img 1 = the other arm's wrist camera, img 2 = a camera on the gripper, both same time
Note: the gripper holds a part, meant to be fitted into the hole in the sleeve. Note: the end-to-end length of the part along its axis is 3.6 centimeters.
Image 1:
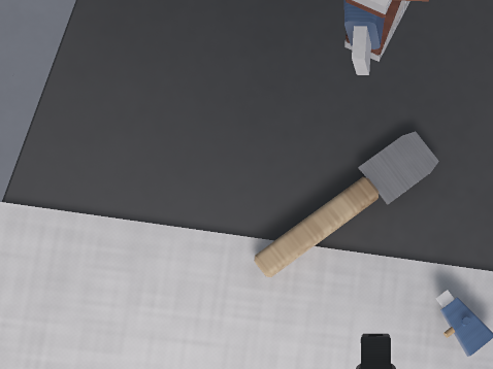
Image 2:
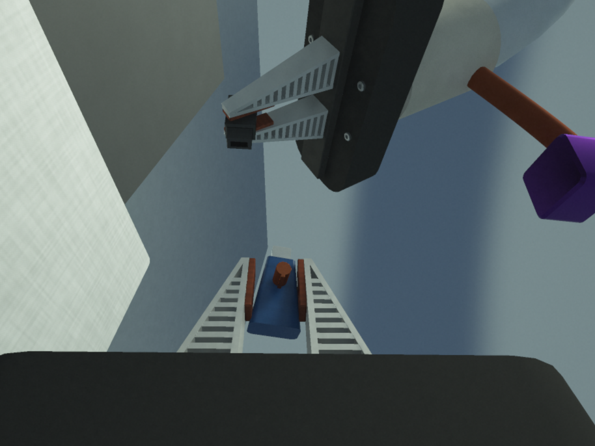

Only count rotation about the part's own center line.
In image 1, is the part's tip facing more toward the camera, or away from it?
Toward
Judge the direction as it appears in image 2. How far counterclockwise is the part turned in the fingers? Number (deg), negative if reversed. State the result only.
-9
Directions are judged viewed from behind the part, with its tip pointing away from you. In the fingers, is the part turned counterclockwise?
No
